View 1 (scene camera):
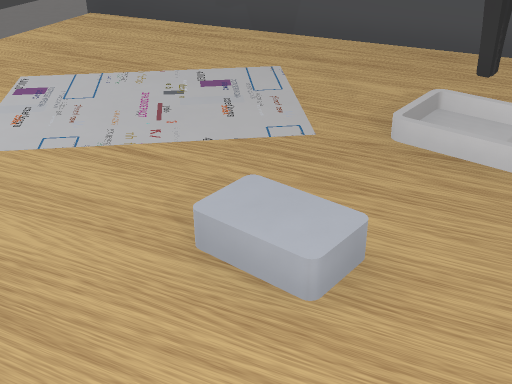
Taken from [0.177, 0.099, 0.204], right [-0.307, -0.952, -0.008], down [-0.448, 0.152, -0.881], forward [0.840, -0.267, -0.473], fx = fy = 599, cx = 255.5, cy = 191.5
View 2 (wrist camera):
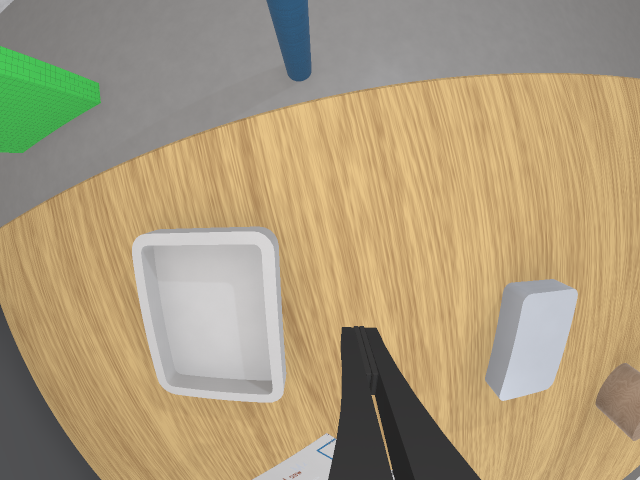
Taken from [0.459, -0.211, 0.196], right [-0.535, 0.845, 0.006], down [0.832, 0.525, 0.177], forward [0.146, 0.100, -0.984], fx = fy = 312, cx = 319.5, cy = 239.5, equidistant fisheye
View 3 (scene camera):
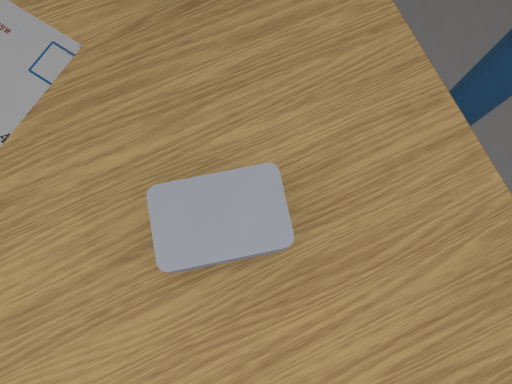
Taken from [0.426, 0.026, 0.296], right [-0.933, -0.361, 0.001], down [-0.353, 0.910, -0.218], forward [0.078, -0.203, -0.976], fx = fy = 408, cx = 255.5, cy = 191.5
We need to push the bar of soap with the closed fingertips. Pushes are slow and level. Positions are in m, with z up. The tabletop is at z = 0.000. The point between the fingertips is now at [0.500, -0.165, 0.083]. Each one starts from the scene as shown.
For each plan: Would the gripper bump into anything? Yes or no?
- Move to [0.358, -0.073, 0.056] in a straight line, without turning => No
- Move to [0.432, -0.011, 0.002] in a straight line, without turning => Yes
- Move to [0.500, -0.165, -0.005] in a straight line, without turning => Yes
